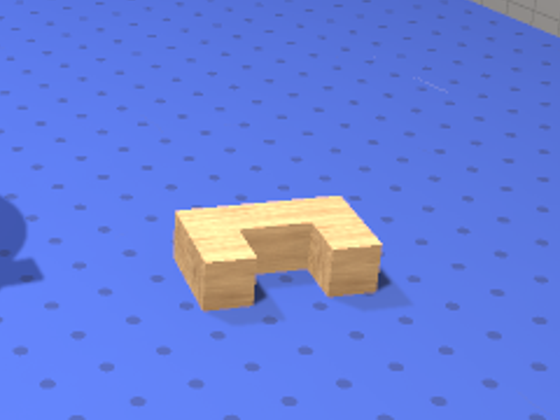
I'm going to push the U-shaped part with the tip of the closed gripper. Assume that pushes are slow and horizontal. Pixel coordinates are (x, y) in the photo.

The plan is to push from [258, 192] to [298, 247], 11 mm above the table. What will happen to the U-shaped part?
It slides, and turns clockwise by about 20° (seen from above).
